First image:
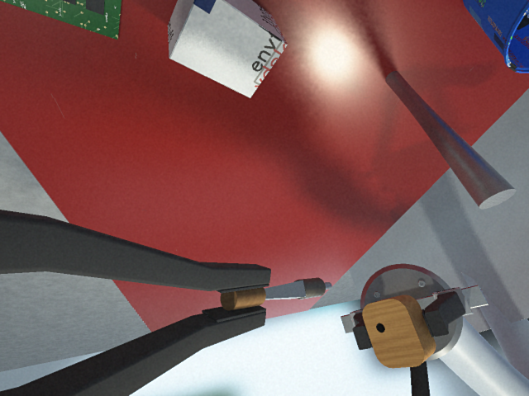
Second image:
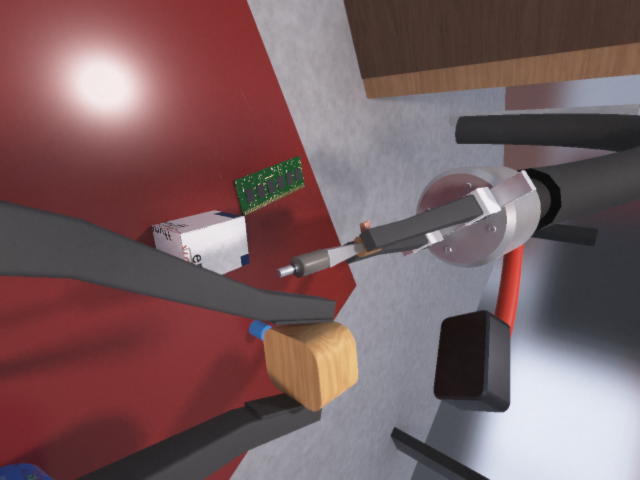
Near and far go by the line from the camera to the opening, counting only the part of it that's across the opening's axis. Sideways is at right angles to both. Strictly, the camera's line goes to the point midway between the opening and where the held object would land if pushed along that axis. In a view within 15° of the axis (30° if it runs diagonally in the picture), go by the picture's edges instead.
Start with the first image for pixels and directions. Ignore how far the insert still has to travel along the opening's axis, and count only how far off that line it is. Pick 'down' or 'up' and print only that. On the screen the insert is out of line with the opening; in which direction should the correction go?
down
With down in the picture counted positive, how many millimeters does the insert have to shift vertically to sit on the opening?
23.8 mm
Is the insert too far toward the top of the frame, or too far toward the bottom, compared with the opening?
Too far toward the top
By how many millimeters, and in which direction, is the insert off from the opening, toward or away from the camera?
17.5 mm away from the camera
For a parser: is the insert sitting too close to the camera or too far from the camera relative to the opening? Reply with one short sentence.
It is too far from the camera.
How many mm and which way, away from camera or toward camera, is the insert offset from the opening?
17.5 mm away from the camera.
